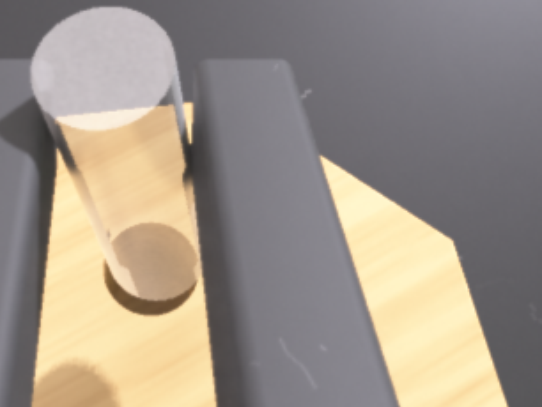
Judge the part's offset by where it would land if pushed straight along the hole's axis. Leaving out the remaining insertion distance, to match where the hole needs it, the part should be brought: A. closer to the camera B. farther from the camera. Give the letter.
B

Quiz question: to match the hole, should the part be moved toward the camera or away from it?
Away from it

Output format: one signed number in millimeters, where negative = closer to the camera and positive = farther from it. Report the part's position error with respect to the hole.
-2

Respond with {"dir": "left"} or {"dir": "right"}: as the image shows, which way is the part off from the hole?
{"dir": "right"}

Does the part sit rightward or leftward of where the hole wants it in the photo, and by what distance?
Rightward, 1 mm

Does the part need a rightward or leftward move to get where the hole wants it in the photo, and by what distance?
Leftward, 1 mm

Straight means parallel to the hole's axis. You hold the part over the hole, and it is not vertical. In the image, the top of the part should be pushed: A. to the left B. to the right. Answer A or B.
B

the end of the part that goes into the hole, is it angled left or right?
right
